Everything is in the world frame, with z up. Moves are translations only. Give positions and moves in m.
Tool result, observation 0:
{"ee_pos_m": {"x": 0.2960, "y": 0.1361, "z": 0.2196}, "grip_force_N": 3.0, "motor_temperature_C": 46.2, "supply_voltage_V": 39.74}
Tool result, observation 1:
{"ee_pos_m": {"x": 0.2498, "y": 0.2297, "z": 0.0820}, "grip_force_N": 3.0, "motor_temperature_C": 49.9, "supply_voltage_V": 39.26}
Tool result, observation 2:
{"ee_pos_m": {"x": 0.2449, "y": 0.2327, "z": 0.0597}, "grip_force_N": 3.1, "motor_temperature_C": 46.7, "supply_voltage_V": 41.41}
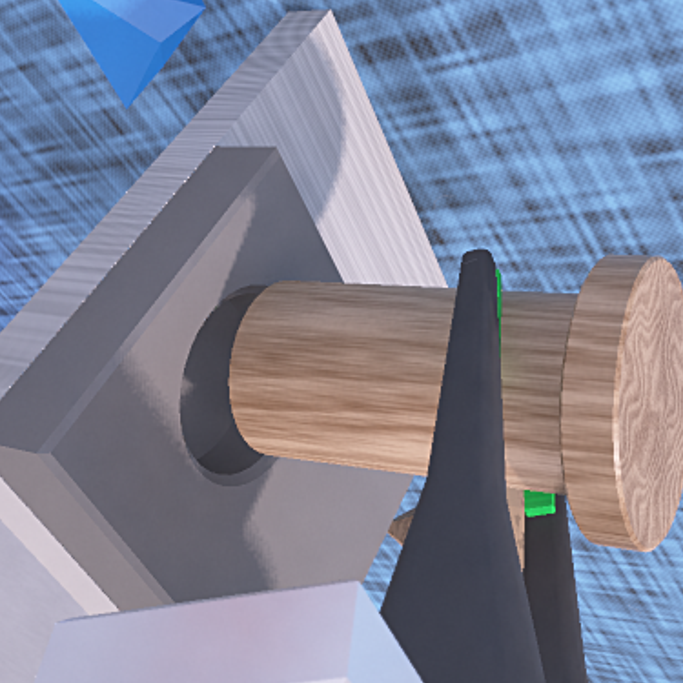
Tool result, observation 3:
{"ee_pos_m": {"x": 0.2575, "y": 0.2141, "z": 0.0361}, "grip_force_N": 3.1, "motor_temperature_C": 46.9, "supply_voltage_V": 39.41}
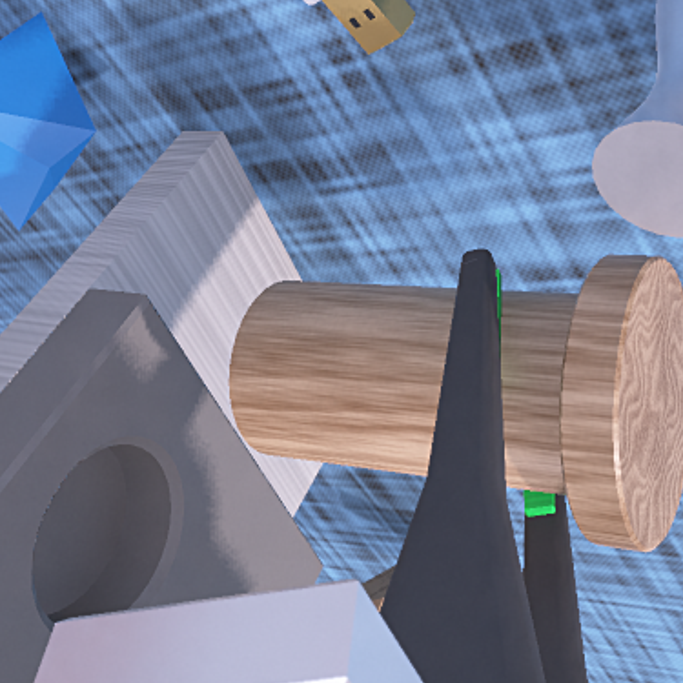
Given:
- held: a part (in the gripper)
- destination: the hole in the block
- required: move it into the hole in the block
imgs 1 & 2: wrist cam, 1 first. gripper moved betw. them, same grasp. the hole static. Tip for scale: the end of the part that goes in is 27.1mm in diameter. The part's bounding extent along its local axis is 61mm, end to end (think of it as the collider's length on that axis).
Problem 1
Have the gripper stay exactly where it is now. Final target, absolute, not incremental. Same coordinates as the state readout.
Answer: {"x": 0.2575, "y": 0.2141, "z": 0.0361}
